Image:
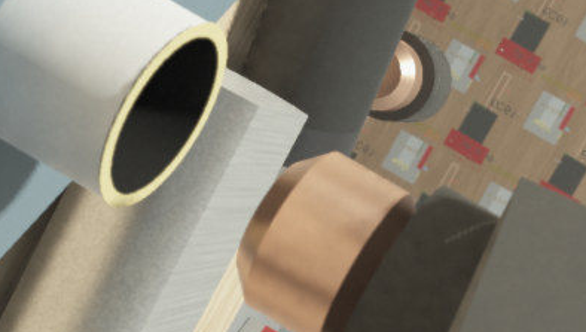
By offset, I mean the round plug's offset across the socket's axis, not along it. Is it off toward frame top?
No

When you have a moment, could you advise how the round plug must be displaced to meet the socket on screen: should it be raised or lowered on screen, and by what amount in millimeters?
Raised, 3.4 mm

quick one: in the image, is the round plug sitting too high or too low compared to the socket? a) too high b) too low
b
